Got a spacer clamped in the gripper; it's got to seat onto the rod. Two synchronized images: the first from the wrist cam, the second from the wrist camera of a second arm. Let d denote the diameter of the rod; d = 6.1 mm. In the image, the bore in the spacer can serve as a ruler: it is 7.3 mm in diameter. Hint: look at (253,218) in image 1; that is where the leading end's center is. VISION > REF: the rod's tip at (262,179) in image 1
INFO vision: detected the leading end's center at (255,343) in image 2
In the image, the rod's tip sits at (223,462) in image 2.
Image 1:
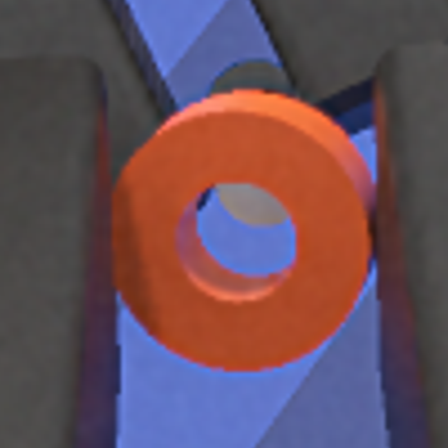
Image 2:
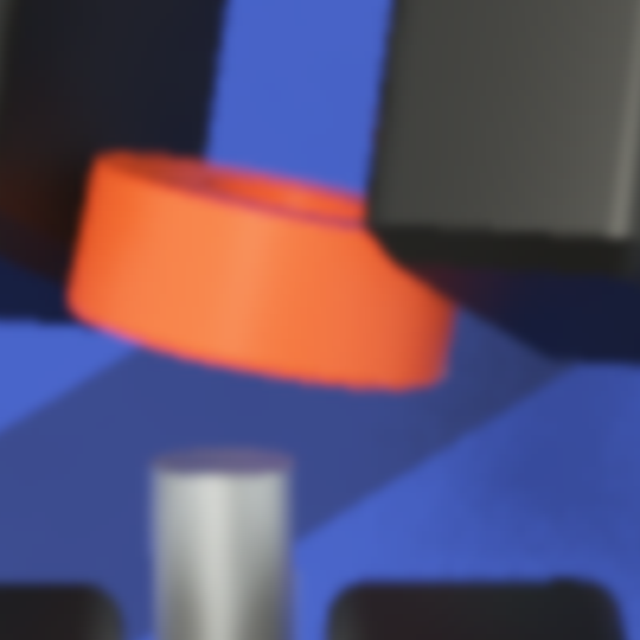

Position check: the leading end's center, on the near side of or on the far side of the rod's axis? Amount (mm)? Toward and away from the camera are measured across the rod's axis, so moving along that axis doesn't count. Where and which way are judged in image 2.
1.5 mm to the far side

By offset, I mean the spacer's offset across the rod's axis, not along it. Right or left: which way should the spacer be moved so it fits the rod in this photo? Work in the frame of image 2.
left

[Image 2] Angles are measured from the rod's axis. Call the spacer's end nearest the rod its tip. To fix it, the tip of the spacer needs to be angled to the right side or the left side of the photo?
It needs to be angled to the right side.

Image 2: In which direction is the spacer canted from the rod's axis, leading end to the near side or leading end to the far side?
Near side

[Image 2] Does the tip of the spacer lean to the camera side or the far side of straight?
It leans to the camera side, by 2°.
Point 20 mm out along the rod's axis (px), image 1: (265,212)
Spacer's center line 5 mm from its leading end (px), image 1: (239,237)
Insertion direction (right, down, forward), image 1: [-0.01, -0.01, 1.00]
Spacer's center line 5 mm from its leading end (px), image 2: (279,227)
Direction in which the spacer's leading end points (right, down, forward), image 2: [-0.20, 0.97, 0.17]
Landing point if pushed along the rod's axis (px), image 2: (256,455)
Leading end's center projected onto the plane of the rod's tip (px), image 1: (253,210)

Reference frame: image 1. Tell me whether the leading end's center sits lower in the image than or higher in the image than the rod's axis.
Lower

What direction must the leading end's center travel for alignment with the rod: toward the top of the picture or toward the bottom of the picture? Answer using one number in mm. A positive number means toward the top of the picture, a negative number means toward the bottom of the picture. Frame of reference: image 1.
2.0
